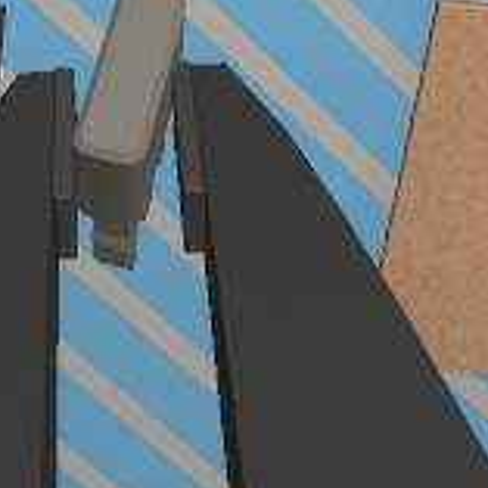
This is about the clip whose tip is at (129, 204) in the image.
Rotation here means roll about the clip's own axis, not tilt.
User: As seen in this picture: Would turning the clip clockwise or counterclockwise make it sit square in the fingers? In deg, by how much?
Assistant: Counterclockwise, 17°

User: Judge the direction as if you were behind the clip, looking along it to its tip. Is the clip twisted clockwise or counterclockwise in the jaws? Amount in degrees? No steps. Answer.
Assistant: Clockwise, 17°

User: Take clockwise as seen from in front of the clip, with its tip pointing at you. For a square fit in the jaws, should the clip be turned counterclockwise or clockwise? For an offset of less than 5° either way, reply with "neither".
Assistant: Clockwise
